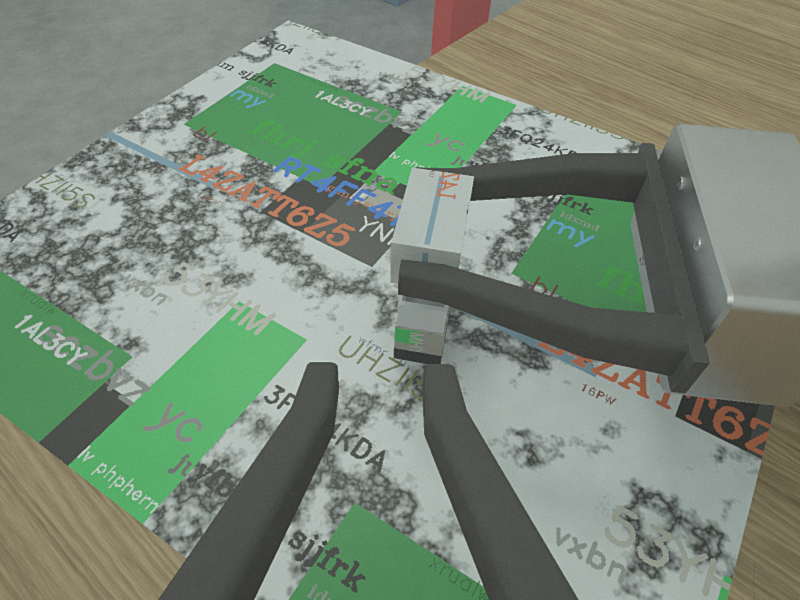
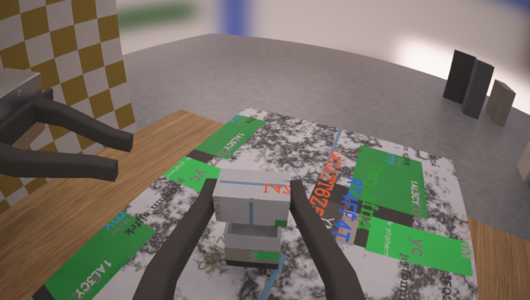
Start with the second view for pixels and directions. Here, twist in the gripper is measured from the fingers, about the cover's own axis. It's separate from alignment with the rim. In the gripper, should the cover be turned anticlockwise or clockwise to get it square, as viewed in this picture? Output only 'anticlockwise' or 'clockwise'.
anticlockwise

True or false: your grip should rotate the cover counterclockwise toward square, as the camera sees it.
True
